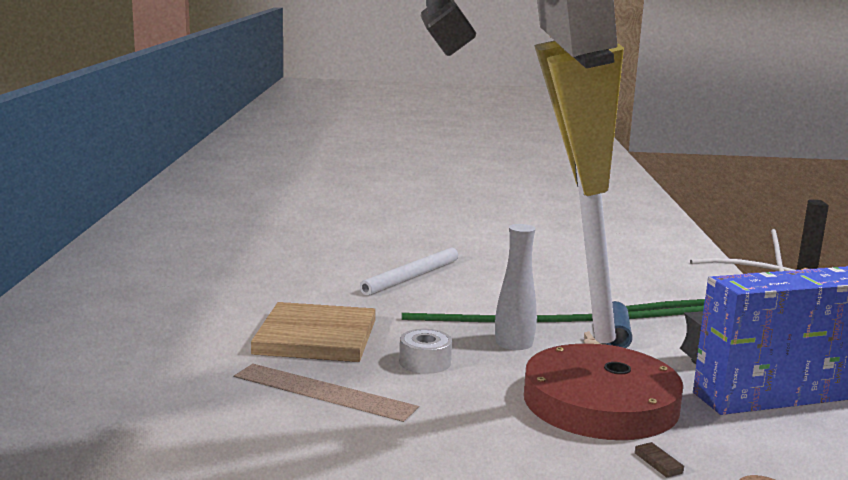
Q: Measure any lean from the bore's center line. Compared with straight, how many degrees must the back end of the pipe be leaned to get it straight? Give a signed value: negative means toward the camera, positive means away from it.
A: +12°

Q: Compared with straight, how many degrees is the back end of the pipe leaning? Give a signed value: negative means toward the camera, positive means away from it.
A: -12°

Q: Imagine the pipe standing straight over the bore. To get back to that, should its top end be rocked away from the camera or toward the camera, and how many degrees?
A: Away from the camera, 12 degrees.

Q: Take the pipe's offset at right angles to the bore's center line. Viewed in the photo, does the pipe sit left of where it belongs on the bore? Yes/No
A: Yes

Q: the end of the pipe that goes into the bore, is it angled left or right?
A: right

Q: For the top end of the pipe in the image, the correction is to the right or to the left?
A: right

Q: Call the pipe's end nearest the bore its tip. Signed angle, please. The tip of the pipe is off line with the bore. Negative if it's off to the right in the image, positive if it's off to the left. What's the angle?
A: -9°

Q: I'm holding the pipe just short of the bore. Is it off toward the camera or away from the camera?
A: It's off toward the camera.

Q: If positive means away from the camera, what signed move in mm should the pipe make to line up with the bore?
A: +3.8 mm

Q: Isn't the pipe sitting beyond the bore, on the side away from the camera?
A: No
